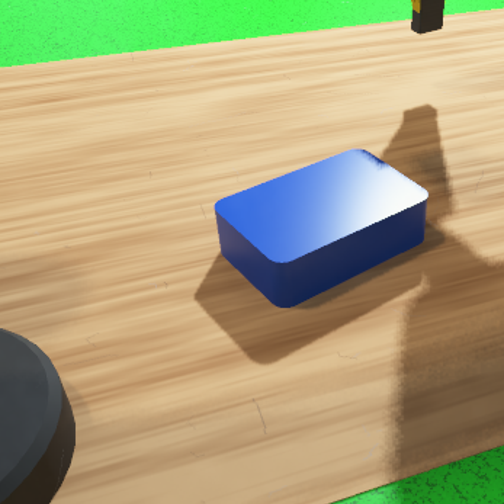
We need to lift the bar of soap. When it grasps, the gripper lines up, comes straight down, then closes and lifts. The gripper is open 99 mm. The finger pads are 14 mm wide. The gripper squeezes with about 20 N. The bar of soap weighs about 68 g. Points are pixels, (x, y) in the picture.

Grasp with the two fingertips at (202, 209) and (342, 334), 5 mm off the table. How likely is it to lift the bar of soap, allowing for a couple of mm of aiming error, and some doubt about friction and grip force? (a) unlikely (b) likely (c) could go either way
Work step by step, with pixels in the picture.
Way in: clear.
The fingers overlap it by 18 mm from their tips.
Width at the pads: 49 mm
Once gripped, the pads press on it head-on.
Weight: about 68 g
Center of mass: (324, 222), 31 mm horizontally from the middle of where it's gripped
The pads can hold that.
Answer: b
